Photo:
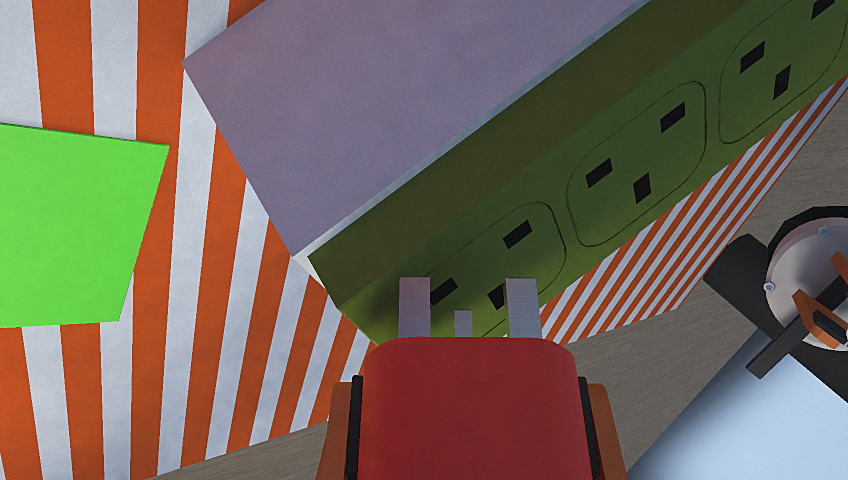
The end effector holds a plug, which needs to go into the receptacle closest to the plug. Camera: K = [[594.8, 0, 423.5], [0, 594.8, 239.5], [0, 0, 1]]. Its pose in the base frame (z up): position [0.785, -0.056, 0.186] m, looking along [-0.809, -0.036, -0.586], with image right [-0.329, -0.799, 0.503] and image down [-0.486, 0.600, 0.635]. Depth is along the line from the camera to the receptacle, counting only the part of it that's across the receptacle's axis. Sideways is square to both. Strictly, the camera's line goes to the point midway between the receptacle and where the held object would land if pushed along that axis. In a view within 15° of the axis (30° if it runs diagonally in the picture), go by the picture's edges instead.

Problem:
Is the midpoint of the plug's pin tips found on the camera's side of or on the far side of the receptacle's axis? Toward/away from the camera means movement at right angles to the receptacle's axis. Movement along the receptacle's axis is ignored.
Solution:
camera's side
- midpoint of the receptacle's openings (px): (491, 282)
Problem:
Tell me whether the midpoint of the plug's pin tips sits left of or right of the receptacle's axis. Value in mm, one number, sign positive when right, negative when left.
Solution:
-7.8
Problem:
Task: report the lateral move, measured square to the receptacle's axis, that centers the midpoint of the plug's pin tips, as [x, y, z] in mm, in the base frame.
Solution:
[-9.8, -8.5, 0.7]
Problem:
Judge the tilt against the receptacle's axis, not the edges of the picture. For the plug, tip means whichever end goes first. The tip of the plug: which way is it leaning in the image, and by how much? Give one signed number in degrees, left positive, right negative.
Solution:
-31°
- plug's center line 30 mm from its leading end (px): (469, 437)
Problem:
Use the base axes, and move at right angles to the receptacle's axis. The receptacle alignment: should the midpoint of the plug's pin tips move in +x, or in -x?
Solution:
-x
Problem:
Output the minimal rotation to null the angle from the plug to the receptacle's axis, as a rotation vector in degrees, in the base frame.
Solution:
[31, 1, -2]
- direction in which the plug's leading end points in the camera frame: [0.00, -0.83, 0.55]
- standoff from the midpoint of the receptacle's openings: 6.0 mm
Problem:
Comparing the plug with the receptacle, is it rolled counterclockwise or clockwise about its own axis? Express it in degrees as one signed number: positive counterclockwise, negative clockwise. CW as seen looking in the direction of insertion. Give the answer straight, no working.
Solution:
-22
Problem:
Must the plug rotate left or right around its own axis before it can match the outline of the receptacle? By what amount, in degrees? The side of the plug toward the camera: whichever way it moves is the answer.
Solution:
left, 22°
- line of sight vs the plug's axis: 63°
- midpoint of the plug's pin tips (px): (463, 301)
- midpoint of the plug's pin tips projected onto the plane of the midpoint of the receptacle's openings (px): (450, 284)
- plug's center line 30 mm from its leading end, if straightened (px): (545, 404)
